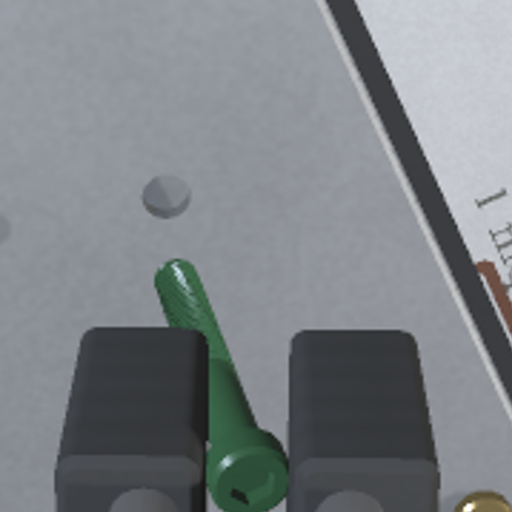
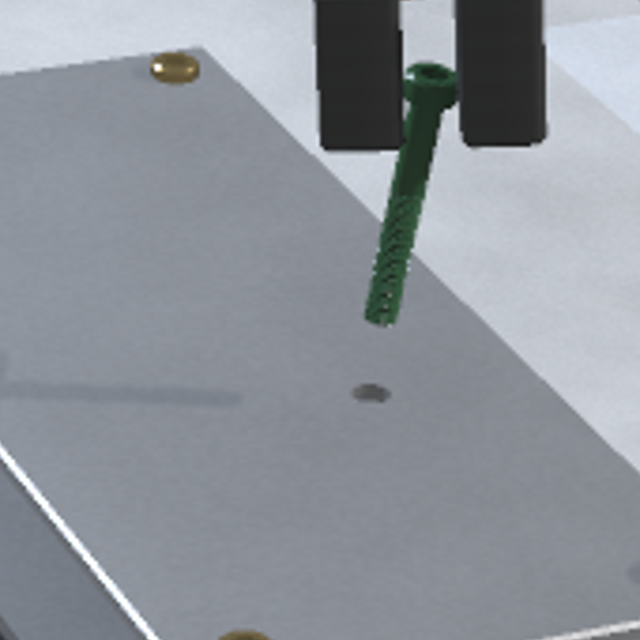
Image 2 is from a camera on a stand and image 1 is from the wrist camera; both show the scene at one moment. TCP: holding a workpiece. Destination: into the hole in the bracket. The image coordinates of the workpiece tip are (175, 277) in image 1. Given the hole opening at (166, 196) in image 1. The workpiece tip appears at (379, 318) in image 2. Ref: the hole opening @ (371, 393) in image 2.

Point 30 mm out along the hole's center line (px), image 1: (194, 428)
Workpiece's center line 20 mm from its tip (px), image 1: (239, 450)
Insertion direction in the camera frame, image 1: [-0.10, -0.40, 0.91]
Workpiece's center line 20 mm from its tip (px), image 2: (425, 109)
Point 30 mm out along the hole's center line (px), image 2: (394, 73)
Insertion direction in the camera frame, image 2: [-0.06, 0.91, 0.40]
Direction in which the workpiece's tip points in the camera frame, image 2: [-0.19, 0.88, 0.43]
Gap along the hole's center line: 8.3 mm
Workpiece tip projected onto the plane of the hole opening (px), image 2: (373, 405)
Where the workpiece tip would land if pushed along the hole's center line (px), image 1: (169, 223)

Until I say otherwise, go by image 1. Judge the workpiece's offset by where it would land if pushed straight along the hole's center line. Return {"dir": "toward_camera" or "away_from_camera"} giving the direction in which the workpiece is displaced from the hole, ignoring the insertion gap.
{"dir": "away_from_camera"}

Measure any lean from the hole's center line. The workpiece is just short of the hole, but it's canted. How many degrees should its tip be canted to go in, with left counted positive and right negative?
-7°

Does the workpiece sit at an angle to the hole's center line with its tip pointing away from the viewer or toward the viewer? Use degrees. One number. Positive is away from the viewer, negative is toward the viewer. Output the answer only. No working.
-3
